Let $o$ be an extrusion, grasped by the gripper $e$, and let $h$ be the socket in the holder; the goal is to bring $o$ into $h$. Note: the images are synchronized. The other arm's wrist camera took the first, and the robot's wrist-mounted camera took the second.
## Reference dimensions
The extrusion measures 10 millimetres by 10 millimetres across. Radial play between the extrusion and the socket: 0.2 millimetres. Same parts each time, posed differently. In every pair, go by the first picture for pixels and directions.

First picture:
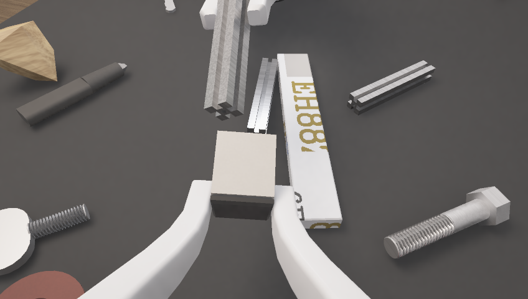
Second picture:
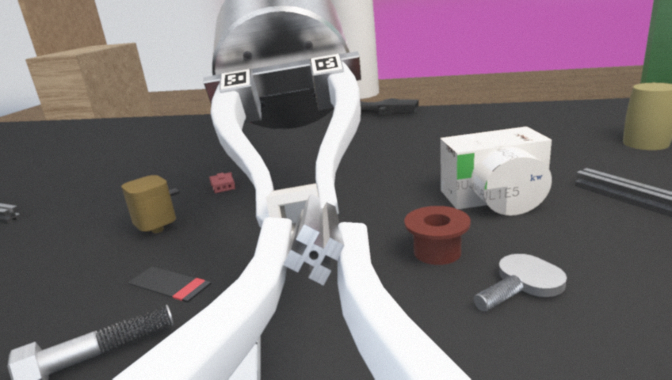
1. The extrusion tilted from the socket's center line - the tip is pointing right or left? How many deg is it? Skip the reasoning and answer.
0 deg
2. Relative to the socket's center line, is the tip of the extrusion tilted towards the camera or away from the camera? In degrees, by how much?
0 deg
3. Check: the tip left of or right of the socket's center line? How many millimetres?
Left, 8.8 mm
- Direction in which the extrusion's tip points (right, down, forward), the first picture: [-0.04, 0.91, -0.41]

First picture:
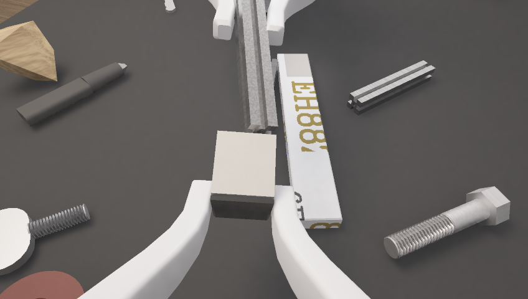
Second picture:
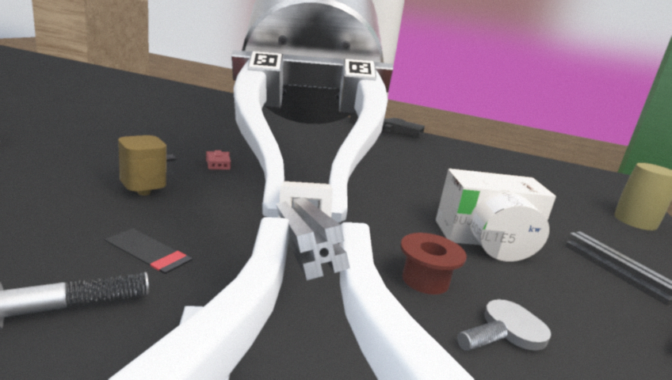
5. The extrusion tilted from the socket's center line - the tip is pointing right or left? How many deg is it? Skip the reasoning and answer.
Right, 7 deg
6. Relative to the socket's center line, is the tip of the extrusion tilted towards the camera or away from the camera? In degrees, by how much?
Away, 1 deg
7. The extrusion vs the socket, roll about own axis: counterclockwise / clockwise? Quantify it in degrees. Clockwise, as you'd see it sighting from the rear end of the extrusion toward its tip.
Counterclockwise, 16 deg
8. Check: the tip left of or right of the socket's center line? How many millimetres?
Right, 4.4 mm
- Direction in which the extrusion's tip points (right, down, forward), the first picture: [0.08, 0.92, -0.38]

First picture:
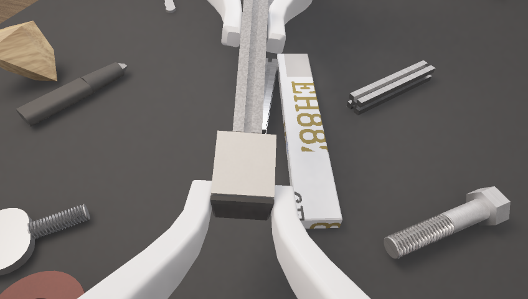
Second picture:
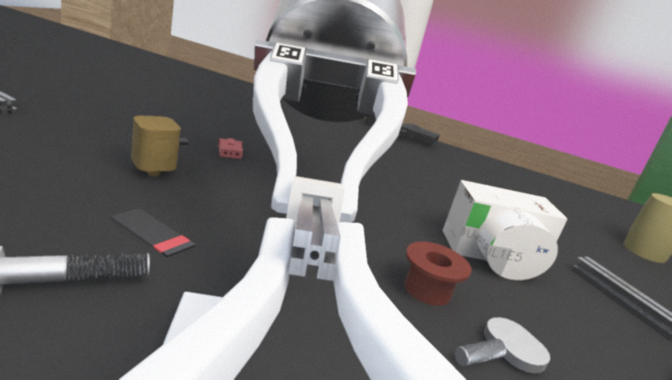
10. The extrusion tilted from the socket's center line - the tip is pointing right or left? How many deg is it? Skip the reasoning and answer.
0 deg
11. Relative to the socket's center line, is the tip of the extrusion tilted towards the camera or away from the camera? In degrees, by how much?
0 deg
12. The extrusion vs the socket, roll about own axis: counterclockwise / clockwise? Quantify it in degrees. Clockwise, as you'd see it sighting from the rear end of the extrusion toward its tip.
0 deg
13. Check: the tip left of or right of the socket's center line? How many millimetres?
Right, 0.1 mm
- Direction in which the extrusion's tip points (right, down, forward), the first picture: [-0.04, 0.91, -0.41]

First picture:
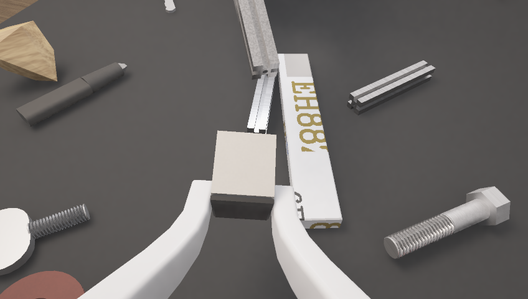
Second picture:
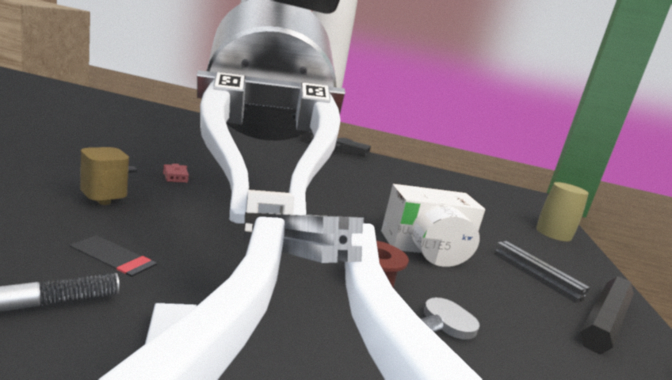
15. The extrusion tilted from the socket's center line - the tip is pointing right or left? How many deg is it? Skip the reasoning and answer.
Right, 15 deg
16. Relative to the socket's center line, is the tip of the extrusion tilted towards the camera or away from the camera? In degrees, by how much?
Away, 6 deg
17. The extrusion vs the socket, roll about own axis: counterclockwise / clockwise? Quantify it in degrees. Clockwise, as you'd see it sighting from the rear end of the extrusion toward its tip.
Counterclockwise, 1 deg
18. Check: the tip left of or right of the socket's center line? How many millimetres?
Right, 5.4 mm
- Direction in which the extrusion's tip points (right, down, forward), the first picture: [0.21, 0.93, -0.29]
